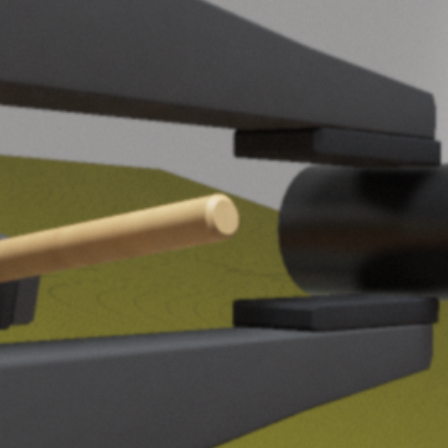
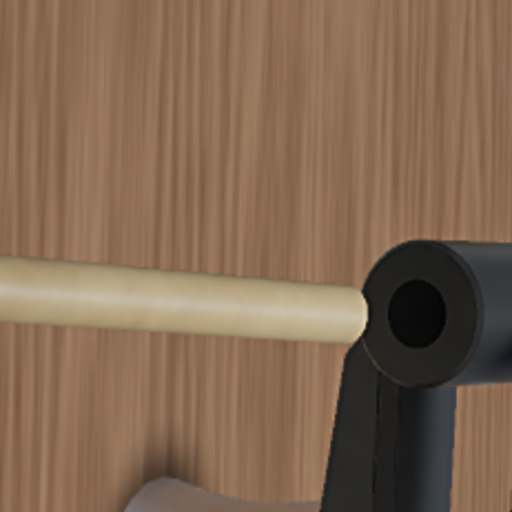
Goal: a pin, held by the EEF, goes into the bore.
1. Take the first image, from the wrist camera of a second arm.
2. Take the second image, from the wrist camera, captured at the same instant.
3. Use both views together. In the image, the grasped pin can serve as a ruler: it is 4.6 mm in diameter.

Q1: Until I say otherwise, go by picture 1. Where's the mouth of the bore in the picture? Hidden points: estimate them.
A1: (315, 230)
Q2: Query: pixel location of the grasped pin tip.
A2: (225, 216)
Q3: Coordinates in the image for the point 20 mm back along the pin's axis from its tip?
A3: (88, 244)
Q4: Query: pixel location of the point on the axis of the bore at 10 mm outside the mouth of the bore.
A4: (233, 228)
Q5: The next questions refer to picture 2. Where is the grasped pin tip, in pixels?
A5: (351, 315)
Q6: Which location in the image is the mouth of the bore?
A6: (416, 314)
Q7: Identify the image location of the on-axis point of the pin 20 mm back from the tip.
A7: (154, 300)
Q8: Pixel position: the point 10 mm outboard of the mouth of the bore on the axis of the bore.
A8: (345, 315)
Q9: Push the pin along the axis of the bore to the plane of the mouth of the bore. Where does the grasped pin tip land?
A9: (428, 314)
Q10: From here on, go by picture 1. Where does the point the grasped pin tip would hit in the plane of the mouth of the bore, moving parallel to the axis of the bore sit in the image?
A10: (315, 217)
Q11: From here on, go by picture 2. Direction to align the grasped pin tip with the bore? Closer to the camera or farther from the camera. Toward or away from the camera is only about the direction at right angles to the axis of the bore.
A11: Farther
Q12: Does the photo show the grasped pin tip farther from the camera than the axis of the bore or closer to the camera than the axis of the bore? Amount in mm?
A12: 1 mm closer
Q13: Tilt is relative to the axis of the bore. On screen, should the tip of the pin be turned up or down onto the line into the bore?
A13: up
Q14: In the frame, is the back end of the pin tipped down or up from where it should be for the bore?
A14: up
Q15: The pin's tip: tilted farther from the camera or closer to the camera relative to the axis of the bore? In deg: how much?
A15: 9° closer
